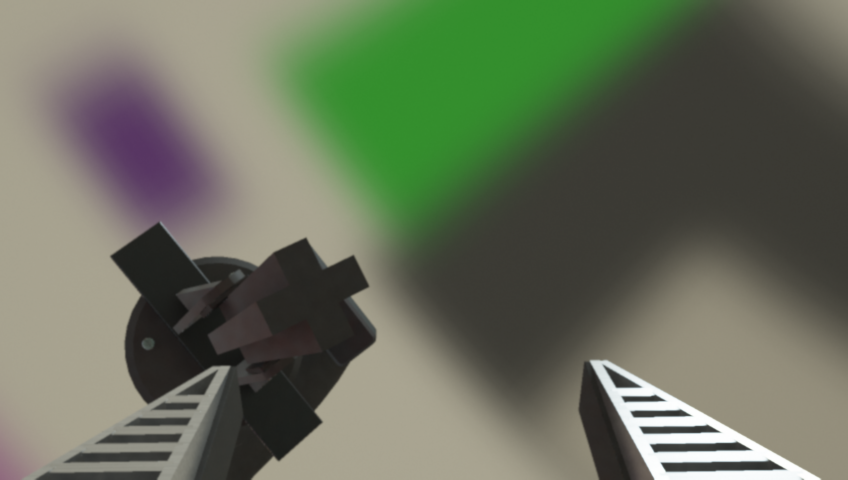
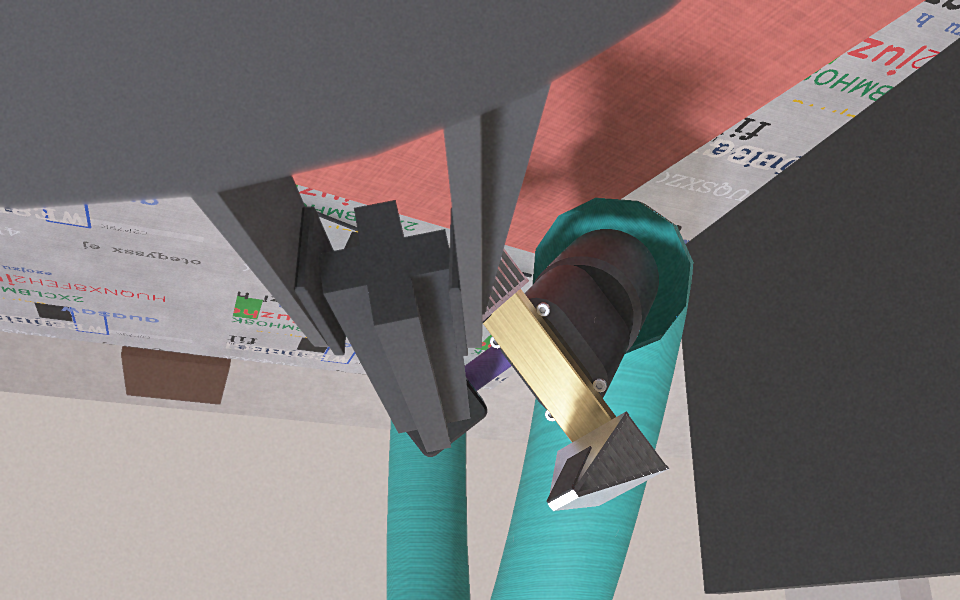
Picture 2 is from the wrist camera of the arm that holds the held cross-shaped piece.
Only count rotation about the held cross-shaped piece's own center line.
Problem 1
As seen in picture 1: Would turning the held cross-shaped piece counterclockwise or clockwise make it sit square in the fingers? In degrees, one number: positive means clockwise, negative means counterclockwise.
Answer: -13
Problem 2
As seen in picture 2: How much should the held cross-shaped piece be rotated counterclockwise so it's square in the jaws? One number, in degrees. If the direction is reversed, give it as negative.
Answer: -13
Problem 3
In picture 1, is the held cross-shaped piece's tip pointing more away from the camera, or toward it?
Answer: Toward
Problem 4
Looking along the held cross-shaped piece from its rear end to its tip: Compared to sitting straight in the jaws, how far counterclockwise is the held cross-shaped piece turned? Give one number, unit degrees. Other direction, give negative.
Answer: 13
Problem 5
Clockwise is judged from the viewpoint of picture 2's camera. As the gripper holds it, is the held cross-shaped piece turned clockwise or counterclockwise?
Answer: Counterclockwise
